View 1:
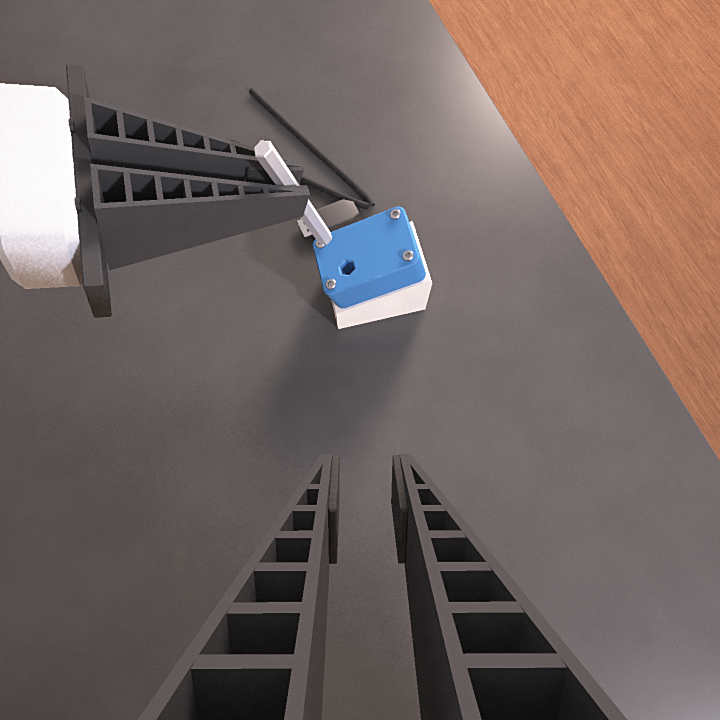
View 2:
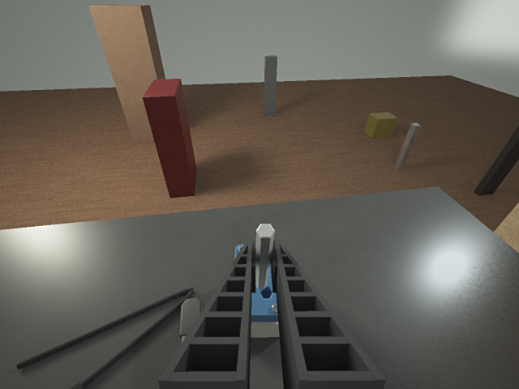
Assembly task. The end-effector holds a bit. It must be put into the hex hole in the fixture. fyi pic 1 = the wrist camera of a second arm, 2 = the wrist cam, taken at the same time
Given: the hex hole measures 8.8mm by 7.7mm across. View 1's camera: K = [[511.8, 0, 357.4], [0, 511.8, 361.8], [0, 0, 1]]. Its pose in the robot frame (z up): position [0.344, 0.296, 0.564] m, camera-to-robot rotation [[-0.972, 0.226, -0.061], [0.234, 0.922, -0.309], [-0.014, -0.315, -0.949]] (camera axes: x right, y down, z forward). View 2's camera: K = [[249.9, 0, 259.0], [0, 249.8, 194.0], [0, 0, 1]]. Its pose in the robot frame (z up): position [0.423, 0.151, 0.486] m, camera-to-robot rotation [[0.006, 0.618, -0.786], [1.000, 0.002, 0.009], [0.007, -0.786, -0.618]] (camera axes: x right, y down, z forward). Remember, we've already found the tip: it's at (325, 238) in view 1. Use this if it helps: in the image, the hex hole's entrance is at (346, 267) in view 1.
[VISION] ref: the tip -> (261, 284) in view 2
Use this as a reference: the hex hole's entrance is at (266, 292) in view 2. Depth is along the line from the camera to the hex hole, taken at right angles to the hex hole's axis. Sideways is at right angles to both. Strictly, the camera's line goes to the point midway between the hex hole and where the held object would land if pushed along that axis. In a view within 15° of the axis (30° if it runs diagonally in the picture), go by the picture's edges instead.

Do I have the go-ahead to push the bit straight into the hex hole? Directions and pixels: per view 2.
Not yet. Move the bit 4.4 mm right and 1.5 mm up in the image. Then guide it straight in.
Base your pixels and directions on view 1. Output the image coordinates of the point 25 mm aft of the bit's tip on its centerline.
(307, 213)
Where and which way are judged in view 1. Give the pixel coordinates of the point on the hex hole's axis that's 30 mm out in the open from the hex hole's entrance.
(328, 242)
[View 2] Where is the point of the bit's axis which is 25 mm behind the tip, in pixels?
(262, 270)
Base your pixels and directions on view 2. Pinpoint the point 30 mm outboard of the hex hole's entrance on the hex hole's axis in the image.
(267, 280)
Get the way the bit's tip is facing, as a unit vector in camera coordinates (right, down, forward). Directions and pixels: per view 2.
[-0.02, 0.60, 0.80]
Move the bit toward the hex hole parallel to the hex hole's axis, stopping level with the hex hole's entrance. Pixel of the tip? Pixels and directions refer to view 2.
(260, 294)
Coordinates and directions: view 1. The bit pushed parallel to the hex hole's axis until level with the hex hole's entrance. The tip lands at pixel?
(342, 261)
